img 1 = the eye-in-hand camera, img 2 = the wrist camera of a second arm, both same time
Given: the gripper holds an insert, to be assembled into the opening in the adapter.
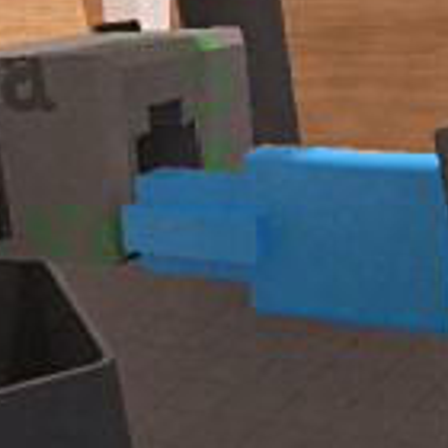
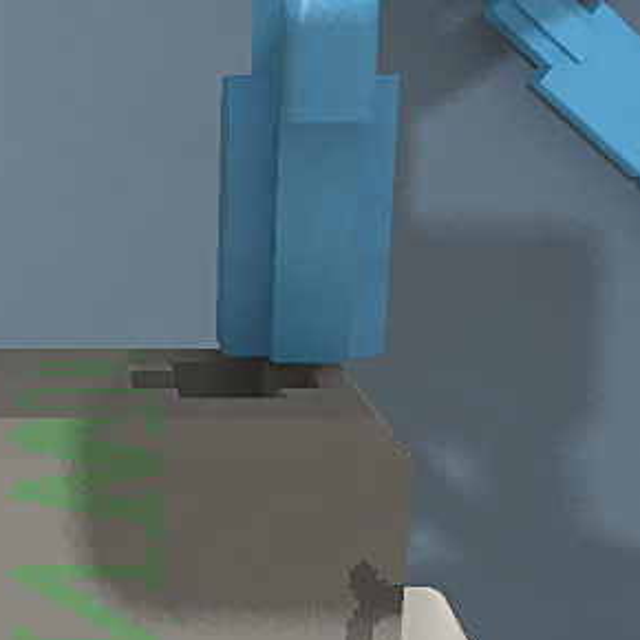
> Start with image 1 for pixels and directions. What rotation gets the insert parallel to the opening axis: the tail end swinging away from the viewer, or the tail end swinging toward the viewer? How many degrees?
Toward, 1°

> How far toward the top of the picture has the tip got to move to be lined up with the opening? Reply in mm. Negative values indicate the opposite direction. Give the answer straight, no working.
7

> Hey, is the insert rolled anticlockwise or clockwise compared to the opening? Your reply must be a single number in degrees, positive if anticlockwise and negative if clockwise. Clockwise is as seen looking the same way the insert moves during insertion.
1

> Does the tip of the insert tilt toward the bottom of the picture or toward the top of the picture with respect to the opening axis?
Up

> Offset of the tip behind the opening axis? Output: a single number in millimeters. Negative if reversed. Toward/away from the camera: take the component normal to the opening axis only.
-4

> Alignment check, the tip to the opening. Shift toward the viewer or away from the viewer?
Away

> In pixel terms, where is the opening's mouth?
(170, 154)

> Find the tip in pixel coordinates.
(150, 217)

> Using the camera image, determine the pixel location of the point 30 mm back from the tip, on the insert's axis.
(376, 238)

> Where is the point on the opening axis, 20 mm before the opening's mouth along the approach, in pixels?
(314, 155)

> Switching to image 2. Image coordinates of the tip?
(297, 351)

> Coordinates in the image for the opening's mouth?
(223, 376)

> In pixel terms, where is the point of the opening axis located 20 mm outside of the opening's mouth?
(232, 56)

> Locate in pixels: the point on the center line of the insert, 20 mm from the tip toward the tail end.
(309, 51)

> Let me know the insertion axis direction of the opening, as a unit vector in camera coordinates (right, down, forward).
[0.00, 0.95, 0.32]

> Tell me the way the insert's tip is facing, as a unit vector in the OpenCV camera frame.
[0.00, 0.96, 0.27]

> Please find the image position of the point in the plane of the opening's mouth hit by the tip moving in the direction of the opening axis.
(297, 356)

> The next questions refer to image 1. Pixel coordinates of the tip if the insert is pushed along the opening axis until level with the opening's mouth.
(147, 217)

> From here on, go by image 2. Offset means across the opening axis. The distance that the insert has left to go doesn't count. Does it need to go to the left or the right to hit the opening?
left

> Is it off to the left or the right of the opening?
right
